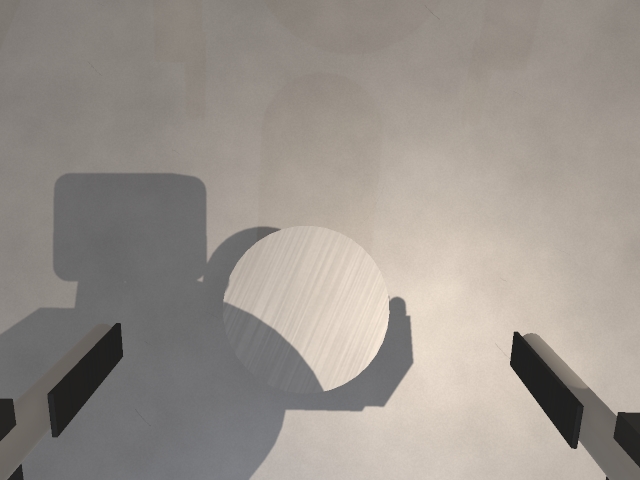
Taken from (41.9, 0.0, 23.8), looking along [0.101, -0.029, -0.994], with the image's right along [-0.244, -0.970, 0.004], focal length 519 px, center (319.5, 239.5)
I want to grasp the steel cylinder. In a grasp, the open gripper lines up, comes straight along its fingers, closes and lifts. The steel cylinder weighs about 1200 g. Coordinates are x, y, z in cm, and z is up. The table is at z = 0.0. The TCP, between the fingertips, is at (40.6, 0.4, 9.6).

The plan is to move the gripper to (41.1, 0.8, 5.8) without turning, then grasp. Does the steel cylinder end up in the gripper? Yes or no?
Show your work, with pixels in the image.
Open fingertips: (148, 320) and (454, 327)
Their height above the table: 5.8 cm
Way in: clear.
The fingers overlap it by 2.4 cm from their tips.
Width at the pads: 5.0 cm
Once gripped, the pads press on it about 5° from head-on.
Weight: about 1200 g
Center of mass: (308, 305)
The pads can hold that.
Answer: Yes
